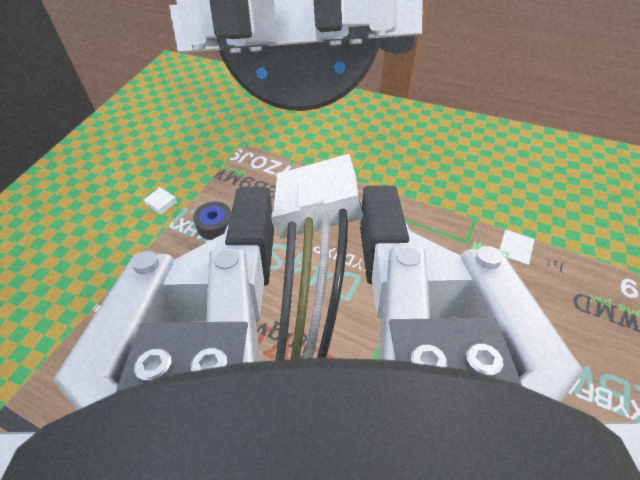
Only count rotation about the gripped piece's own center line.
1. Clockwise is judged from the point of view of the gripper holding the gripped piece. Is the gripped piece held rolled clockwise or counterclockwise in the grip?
Counterclockwise

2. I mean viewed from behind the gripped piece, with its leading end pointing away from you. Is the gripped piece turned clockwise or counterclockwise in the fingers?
Counterclockwise

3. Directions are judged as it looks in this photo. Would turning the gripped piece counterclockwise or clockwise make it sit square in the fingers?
Clockwise

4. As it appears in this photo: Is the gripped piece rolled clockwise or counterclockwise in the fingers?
Counterclockwise
